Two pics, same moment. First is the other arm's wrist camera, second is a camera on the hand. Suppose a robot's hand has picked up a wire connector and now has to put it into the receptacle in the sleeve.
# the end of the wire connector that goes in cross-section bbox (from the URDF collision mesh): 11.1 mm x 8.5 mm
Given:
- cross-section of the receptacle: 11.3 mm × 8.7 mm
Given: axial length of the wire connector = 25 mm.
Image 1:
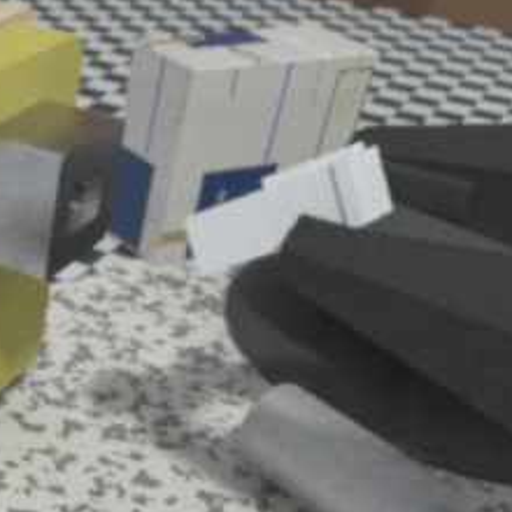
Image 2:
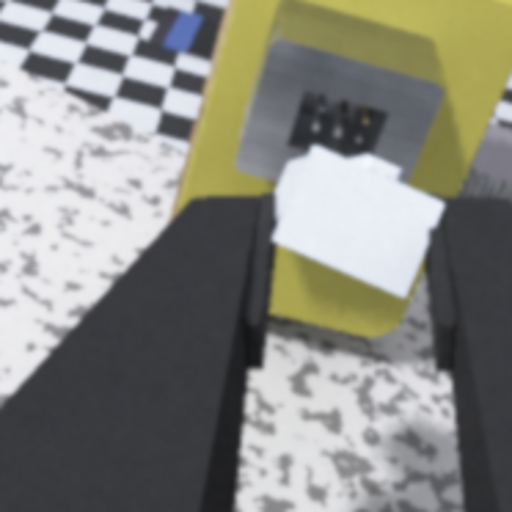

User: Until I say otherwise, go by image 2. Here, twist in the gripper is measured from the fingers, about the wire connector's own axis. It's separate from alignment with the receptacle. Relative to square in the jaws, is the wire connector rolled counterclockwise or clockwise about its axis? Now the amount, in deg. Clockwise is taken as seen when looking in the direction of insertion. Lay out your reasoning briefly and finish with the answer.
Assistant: Across its tip, its midline runs from [302, 252] to [333, 182]
Square in the fingers, that would run from [317, 255] to [318, 178]
So it's rolled about 23° clockwise
Answer: Clockwise, 23°

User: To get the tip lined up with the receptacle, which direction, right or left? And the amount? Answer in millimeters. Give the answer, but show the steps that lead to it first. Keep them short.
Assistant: Tip at [317, 217], receptacle at [337, 129]
Gap along the axis ≈ 21.3 mm
Pushed straight in, it lands at [322, 124]
Its miss has a component of 14.8 px left
Scale that way ≈ 7.71 px/mm
Offset = 14.8 / 7.71 = 1.9 mm
Answer: Right, 1.9 mm

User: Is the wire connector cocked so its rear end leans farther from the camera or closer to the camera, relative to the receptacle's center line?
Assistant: Closer

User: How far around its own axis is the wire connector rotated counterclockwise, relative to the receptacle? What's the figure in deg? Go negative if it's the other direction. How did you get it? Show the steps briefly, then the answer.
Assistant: Across its tip, its midline runs from [302, 252] to [333, 182]
Matched to the receptacle, that would run from [308, 254] to [327, 180]
So it's rolled about 9° clockwise
Answer: -9

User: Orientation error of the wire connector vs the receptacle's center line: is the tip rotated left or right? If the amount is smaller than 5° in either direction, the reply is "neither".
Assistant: Left

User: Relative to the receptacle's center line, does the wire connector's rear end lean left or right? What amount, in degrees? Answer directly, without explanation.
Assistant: Right, 9°
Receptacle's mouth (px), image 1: [85, 200]
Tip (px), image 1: [205, 241]
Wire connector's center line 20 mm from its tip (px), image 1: [335, 196]
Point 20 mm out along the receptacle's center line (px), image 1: [202, 235]
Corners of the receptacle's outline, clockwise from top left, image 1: [73, 184], [105, 163], [96, 215], [65, 238]
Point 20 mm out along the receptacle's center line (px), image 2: [335, 215]
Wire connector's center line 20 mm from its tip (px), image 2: [350, 220]
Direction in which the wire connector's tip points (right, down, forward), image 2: [-0.15, 0.05, 0.99]
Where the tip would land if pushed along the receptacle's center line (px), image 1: [79, 204]
